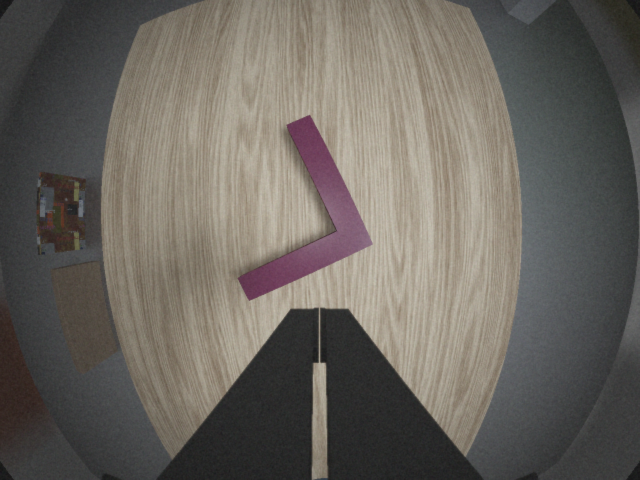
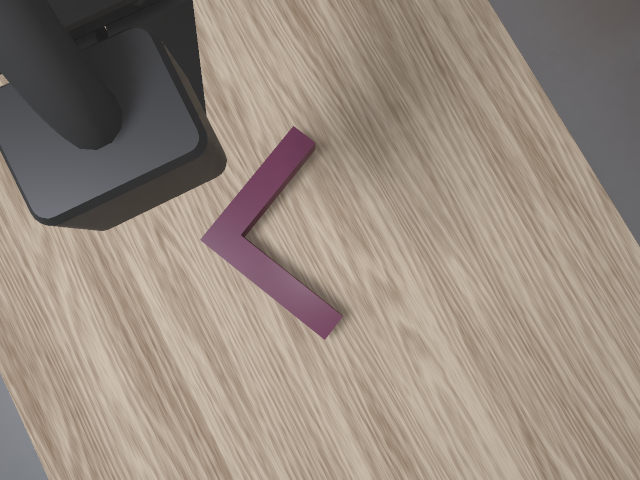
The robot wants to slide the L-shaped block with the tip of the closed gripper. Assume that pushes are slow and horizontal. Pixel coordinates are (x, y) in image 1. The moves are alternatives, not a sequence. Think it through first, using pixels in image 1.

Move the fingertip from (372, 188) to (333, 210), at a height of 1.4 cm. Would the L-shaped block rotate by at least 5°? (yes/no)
Center of mass: (312, 219)
Looking along the push, its line passes 0.3 cm left of the center of mass.
That leaves almost no lever to turn it.
Answer: no

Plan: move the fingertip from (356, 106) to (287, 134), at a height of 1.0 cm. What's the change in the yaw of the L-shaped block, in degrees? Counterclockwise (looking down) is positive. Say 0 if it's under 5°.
Center of mass: (312, 219)
Looking along the push, its line passes 8.6 cm right of the center of mass.
Pushing on the right turns it counterclockwise.
Answer: 21

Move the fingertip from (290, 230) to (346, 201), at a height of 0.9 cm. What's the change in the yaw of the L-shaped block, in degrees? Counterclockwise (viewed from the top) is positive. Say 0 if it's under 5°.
Center of mass: (312, 219)
The line of the push goes through the center of mass.
That leaves almost no lever to turn it.
Answer: 0

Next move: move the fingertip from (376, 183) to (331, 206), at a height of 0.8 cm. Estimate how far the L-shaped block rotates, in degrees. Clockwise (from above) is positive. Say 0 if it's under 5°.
Center of mass: (312, 219)
Looking along the push, its line passes 0.2 cm right of the center of mass.
That leaves almost no lever to turn it.
Answer: 0

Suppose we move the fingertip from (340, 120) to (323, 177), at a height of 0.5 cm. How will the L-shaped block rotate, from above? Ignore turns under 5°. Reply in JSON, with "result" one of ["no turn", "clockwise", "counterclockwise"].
Center of mass: (312, 219)
Looking along the push, its line passes 0.1 cm right of the center of mass.
The fingertip meets that side 50° from head-on, so it slides along it, and the force ends up right of the center of mass.
That turns it counterclockwise.
Answer: {"result": "counterclockwise"}

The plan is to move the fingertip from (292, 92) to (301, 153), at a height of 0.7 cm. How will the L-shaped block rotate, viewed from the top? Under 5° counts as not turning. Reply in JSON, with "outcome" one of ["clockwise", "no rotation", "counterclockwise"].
Center of mass: (312, 219)
Looking along the push, its line passes 0.1 cm right of the center of mass.
That leaves almost no lever to turn it.
Answer: {"outcome": "no rotation"}
